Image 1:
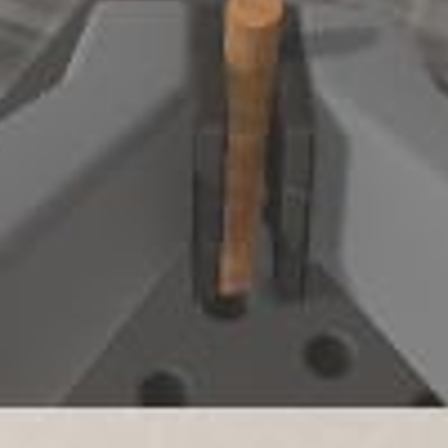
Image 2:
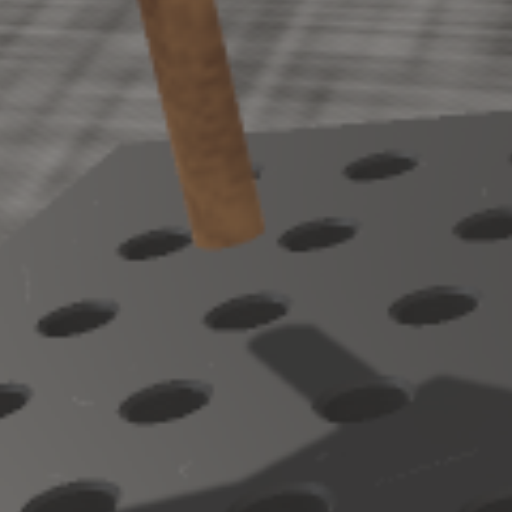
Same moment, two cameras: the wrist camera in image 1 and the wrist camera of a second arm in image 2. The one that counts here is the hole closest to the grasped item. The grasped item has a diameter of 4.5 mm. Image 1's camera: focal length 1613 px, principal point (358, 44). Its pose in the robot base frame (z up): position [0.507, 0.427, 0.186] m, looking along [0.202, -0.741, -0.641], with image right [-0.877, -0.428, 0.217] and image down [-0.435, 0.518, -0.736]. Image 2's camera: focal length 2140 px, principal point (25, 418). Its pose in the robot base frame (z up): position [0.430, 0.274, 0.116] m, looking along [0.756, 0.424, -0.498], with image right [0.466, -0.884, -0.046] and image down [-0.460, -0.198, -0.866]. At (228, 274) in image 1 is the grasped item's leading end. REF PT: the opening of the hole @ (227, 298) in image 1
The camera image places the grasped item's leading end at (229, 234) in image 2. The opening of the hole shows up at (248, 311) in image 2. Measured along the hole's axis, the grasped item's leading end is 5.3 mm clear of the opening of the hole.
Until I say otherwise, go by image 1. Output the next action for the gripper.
It's lined up and straight, so guide it straight in.
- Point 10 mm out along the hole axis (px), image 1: (232, 251)
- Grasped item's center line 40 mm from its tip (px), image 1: (251, 42)
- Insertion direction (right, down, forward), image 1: [-0.11, 0.60, 0.79]
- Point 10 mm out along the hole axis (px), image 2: (214, 164)
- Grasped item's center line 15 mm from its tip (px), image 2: (176, 2)
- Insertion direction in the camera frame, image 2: [0.25, 0.89, 0.39]
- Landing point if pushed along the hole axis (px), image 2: (247, 311)
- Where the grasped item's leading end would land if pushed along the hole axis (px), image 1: (226, 298)
